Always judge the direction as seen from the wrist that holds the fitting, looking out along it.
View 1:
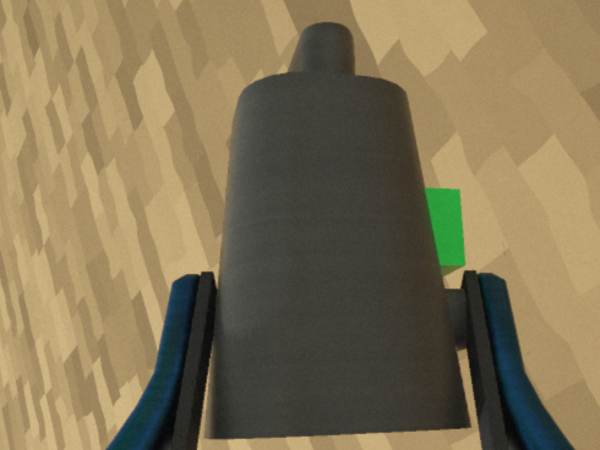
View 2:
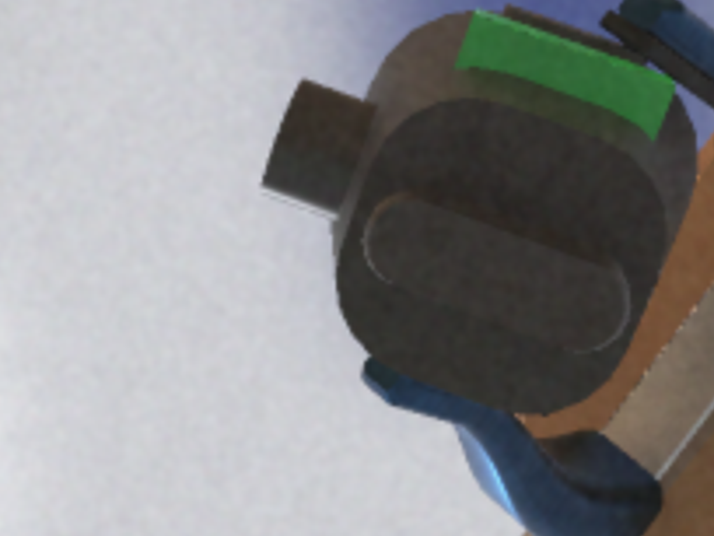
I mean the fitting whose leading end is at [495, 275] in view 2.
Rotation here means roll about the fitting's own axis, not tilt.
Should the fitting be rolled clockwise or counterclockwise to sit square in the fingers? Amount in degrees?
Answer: 15° counterclockwise
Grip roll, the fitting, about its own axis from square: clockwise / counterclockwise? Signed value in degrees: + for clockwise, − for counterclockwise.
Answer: 15
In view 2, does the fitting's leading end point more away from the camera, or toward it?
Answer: toward
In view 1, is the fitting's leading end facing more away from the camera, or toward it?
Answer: away
